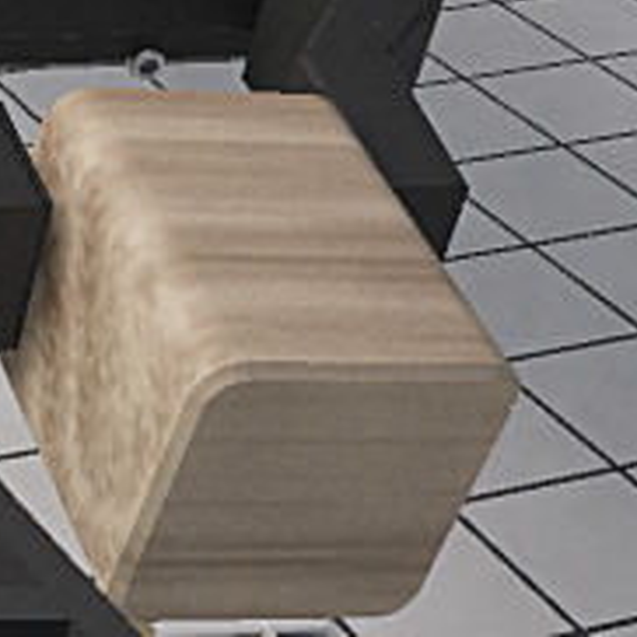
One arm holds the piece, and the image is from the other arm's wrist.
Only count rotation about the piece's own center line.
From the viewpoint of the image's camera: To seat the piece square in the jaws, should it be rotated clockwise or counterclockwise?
counterclockwise

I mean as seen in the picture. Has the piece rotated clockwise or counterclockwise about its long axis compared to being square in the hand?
clockwise

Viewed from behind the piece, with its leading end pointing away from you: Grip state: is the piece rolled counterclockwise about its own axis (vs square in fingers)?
yes

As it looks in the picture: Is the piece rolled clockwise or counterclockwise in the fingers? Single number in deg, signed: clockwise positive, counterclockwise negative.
5
